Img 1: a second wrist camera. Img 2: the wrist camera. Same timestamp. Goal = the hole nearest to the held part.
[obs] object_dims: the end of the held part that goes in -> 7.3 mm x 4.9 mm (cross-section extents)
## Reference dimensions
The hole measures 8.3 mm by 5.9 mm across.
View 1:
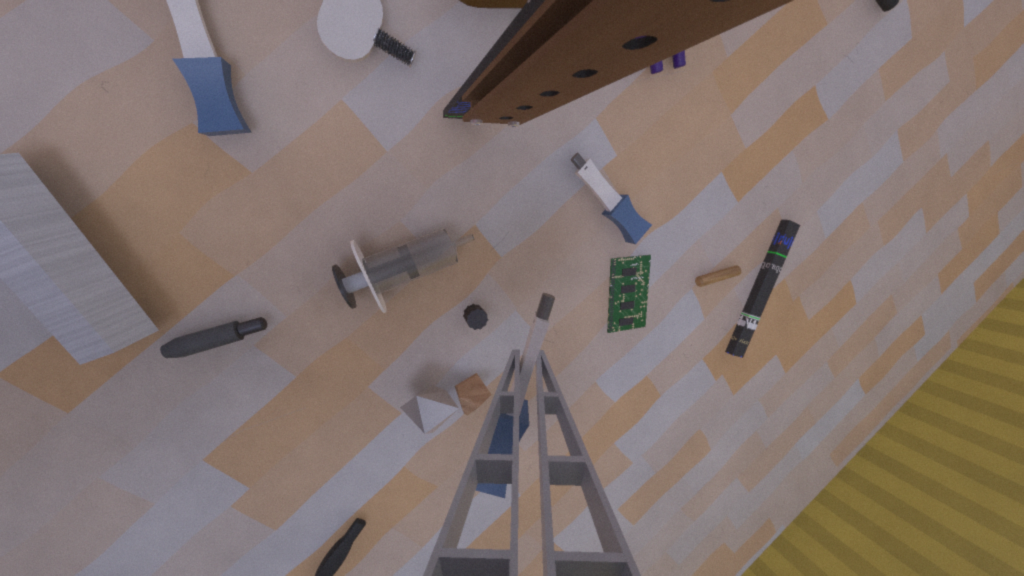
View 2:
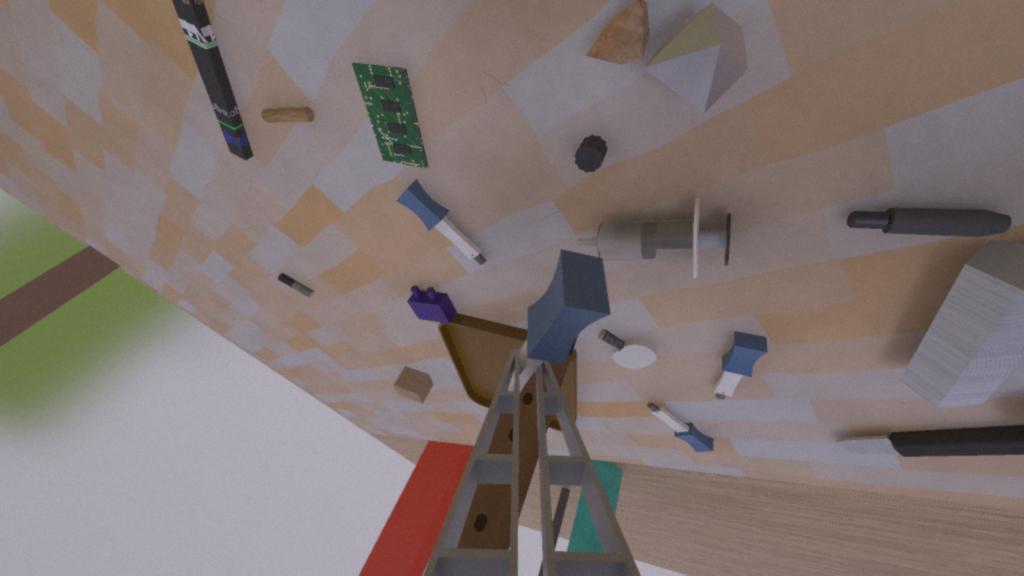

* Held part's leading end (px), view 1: (548, 295)
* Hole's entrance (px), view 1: (549, 93)
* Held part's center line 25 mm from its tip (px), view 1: (529, 356)
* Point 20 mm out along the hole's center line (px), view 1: (547, 157)
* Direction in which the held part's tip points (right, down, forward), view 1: [0.28, -0.94, -0.18]
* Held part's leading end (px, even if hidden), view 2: (509, 384)
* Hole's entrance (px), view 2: (514, 434)
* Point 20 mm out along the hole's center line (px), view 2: (513, 421)
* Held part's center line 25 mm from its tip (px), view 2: (526, 361)
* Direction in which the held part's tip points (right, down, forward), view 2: [-0.27, 0.56, 0.78]
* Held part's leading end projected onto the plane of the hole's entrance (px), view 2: (511, 439)
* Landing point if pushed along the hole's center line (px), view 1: (554, 91)

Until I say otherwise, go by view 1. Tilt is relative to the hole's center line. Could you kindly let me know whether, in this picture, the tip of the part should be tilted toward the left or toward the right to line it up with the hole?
The tip should be tilted toward the left.

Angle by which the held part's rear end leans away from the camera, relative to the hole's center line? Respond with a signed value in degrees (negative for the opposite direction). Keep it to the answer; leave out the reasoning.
-6

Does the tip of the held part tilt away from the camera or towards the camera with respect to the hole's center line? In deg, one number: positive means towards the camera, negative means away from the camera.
-6

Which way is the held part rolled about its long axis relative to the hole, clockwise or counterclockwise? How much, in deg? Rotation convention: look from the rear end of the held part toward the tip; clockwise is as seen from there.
20° counterclockwise

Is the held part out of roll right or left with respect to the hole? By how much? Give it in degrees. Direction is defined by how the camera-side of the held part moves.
20° left

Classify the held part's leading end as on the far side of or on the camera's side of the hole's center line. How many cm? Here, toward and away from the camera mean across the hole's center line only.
0.26 cm to the camera's side

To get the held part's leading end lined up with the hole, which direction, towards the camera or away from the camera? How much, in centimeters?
0.26 cm away

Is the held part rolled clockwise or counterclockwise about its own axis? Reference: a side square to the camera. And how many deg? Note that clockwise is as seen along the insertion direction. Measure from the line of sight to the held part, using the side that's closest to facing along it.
8° clockwise

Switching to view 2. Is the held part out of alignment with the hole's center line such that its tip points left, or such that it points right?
Left
